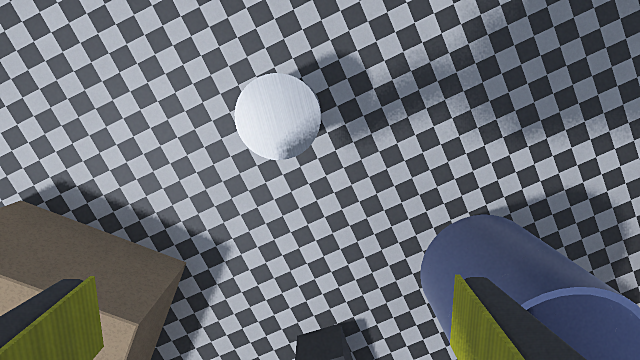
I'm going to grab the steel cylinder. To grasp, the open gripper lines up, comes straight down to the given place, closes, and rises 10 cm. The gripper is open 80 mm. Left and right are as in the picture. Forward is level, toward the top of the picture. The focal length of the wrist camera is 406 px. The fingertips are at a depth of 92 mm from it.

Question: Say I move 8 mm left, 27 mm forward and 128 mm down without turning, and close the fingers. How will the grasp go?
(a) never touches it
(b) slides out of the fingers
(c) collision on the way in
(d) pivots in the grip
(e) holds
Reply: e

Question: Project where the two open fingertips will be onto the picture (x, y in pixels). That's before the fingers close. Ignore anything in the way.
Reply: (208, 133) and (361, 132)

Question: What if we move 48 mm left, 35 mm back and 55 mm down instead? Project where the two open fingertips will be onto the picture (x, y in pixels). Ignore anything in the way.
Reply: (59, 319) and (271, 318)

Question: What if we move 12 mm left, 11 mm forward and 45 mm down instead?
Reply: (132, 207) and (374, 206)
